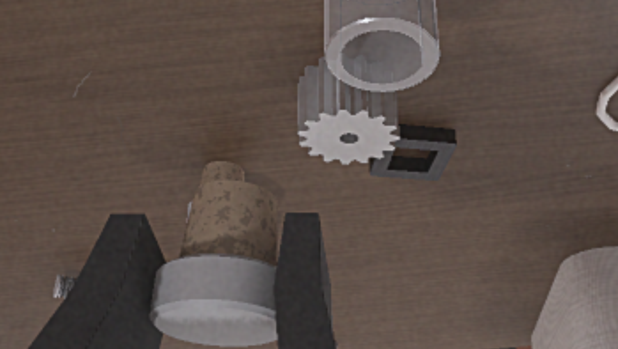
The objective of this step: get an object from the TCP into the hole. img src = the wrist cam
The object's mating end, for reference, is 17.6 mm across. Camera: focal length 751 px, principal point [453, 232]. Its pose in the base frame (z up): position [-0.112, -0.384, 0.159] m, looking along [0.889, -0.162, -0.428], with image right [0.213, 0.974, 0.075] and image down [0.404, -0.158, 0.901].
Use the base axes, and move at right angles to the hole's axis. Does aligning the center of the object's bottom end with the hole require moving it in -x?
no

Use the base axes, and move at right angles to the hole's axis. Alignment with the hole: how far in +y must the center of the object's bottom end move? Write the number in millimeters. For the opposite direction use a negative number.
28

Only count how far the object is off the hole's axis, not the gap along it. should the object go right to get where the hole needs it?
yes

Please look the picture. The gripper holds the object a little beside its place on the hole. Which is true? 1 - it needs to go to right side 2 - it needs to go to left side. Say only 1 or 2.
1

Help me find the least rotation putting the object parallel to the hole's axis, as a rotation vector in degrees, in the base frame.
[-3, 1, 0]

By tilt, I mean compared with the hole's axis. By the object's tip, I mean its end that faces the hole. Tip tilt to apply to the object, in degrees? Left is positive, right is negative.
+3.2°

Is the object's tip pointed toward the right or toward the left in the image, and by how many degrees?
Toward the right, 3.2°

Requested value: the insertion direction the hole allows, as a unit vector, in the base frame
[0.00, 0.00, -1.00]

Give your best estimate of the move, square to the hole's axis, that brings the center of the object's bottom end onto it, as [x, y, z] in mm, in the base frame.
[9.1, 28.4, 0.0]
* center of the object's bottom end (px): [236, 199]
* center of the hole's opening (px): [382, 58]
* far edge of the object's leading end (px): [239, 217]
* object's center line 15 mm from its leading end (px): [227, 270]
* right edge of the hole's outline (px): [424, 60]
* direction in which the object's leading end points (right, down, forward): [-0.02, -0.90, 0.43]
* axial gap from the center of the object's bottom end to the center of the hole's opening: 35 mm
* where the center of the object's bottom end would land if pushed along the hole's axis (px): [244, 58]
